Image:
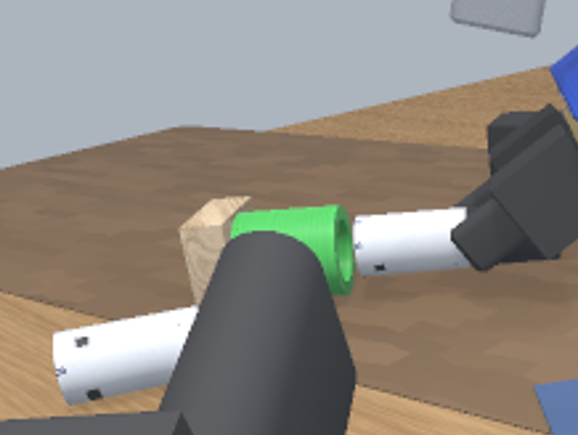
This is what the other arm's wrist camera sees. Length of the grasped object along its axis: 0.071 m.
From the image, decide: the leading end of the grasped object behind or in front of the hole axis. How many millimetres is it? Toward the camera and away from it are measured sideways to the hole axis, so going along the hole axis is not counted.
Hard to tell from this view: probably between 11.0 mm in front and 7.0 mm behind. I'd look again from closer, or from another side.
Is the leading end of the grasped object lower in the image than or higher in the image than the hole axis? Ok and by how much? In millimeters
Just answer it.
higher, 0.8 mm
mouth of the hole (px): (344, 250)
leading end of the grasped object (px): (358, 246)
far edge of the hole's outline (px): (351, 249)
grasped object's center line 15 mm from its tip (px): (402, 243)
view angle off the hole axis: 78°
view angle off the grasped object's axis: 81°
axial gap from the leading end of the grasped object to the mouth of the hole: 5.6 mm
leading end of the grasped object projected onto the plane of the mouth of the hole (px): (342, 248)
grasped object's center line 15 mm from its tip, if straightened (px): (401, 243)
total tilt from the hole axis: 2°
